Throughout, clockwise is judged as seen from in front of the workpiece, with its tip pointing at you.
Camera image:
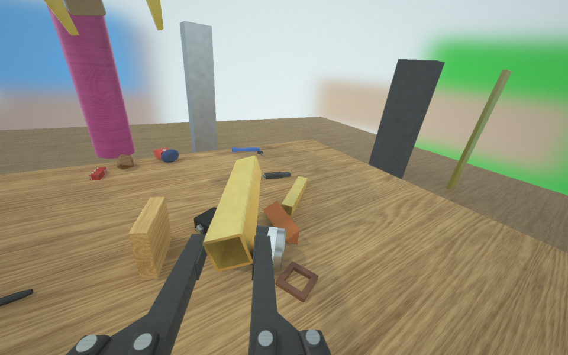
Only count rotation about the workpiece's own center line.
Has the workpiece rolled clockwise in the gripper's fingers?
Yes
